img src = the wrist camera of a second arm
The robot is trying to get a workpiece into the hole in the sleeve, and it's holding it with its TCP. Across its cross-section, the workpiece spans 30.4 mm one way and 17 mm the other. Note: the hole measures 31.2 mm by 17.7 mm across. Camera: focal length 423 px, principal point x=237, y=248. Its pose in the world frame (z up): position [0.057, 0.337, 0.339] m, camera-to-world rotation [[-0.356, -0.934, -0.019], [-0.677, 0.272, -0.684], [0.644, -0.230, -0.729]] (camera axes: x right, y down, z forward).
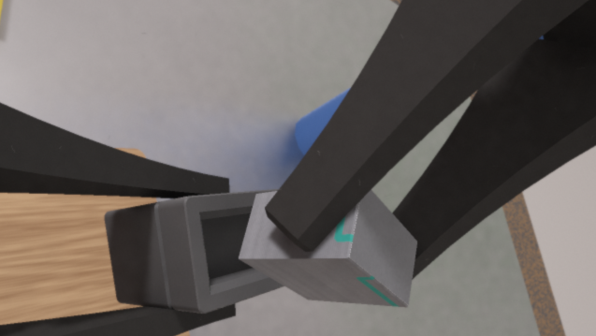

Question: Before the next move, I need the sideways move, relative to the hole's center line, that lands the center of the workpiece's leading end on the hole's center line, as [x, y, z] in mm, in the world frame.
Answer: [1.4, -2.8, 0.3]
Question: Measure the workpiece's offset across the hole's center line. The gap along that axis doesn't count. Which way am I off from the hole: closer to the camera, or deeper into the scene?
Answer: Closer to the camera.
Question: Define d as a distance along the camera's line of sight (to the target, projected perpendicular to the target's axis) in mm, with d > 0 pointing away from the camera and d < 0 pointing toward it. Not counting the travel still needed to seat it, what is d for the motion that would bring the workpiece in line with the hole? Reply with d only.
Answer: 2.4
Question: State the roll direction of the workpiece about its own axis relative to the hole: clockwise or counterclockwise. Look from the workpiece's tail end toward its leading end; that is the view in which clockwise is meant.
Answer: clockwise
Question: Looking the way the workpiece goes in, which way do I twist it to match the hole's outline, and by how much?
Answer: Counterclockwise, 32°
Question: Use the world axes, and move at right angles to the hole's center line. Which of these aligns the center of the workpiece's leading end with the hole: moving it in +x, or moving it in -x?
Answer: +x
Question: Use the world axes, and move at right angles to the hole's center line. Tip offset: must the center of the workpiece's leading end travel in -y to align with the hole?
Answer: yes
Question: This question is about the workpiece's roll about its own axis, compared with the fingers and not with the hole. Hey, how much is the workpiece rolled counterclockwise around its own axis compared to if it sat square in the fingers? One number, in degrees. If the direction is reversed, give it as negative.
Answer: 0
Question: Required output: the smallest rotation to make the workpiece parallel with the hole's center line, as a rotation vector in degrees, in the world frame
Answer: [-2, 1, 0]
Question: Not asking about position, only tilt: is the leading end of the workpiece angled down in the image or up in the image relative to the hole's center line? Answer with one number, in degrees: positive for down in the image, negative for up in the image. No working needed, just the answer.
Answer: -1
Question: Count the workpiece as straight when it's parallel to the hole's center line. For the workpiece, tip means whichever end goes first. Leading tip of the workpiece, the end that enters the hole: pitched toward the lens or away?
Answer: Toward the lens
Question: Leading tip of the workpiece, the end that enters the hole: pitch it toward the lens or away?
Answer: Away
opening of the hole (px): x=250, y=244
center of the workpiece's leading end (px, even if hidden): x=282, y=250
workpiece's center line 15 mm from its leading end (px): x=333, y=249
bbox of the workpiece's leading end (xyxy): [238, 196, 317, 298]
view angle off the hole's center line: 47 deg
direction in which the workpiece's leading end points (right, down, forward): [-0.73, 0.02, 0.69]
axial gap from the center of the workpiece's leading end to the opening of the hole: 13.5 mm
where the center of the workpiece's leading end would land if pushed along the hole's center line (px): x=245, y=251
